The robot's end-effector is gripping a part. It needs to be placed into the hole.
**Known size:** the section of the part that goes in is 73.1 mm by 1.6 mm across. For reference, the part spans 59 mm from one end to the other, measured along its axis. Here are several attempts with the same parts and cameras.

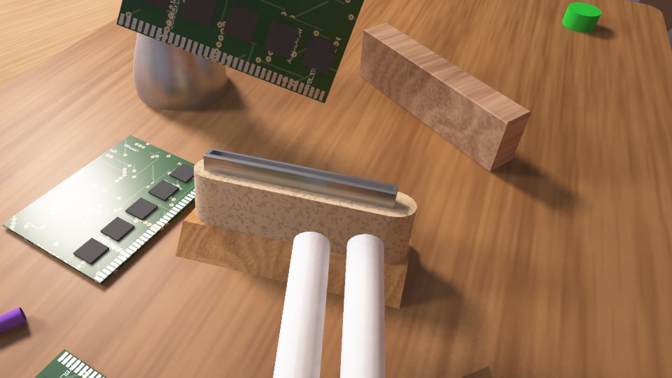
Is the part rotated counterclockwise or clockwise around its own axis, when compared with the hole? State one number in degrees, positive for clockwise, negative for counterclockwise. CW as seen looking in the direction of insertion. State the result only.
-17.2

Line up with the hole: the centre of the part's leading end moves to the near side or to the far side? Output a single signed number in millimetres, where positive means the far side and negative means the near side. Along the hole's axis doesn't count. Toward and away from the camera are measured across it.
2

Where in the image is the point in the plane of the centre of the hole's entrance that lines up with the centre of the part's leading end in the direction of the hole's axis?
(226, 168)

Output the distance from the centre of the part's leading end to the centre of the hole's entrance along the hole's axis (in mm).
40 mm

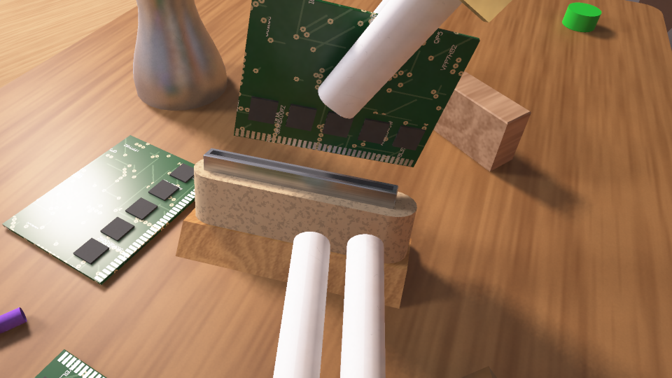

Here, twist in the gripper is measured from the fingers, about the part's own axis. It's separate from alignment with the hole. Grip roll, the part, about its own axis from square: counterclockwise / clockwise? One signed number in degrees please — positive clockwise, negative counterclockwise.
-16.7

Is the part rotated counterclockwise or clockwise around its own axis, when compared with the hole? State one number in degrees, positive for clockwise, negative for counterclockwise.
-16.7

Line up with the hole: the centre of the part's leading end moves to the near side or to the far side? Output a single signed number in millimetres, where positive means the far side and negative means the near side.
-3

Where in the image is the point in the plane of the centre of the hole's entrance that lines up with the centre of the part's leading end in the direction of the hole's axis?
(324, 168)

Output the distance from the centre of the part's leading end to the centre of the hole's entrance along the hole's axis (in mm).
8 mm
